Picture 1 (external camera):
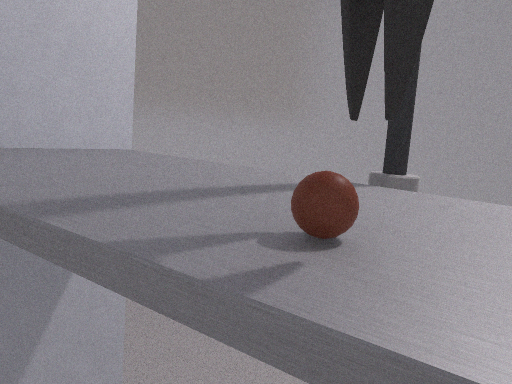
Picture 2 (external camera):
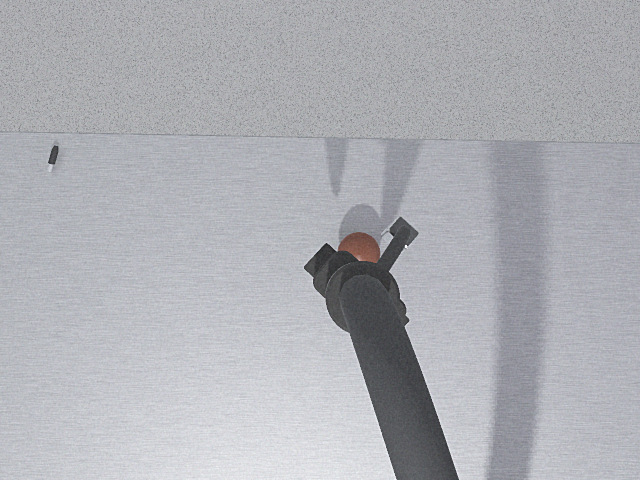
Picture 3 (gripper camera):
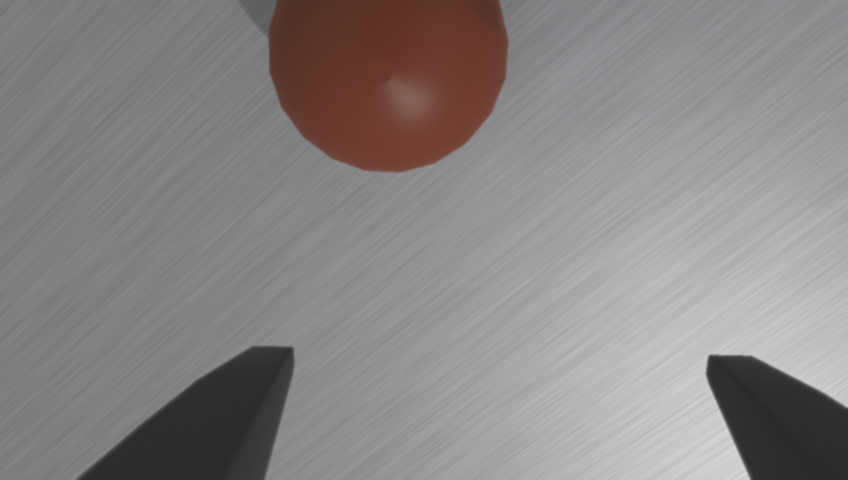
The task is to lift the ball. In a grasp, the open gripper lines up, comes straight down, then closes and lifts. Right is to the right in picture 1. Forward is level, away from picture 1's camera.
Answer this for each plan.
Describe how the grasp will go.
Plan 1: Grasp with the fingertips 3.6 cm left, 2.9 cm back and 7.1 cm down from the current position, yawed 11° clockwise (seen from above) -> It's held firmly, and lifts cleanly.
